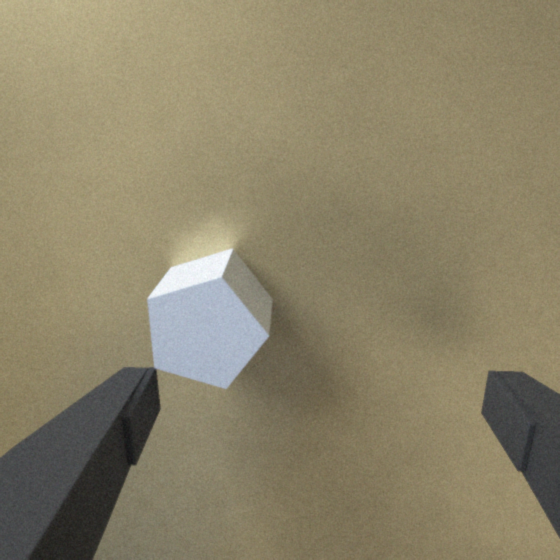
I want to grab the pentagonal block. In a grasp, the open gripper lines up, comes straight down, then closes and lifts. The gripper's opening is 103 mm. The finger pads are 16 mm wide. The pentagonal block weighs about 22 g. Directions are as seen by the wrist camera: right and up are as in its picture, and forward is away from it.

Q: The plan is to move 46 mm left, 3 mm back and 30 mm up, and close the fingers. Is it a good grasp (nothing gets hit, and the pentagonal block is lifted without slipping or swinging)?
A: Yes

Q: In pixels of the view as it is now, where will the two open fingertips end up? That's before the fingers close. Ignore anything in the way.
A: [7, 295] and [338, 298]

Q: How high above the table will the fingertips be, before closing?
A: 17 mm
